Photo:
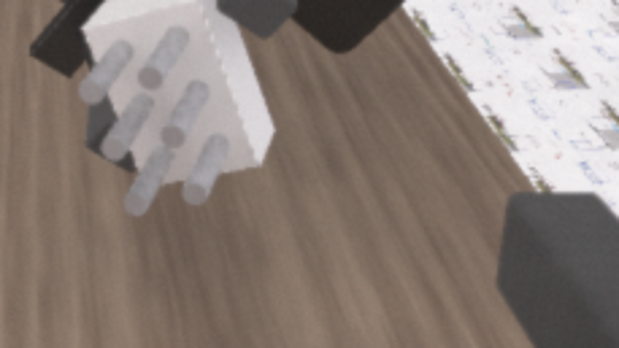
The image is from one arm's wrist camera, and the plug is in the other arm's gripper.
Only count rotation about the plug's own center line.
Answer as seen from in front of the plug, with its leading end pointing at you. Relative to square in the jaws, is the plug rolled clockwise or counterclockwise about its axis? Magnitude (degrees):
clockwise, 31°
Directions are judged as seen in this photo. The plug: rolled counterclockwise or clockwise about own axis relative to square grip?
clockwise
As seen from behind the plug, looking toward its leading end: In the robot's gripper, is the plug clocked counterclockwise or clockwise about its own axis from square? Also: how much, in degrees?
counterclockwise, 31°
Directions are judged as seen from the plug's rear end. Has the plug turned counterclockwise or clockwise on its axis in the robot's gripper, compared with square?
counterclockwise
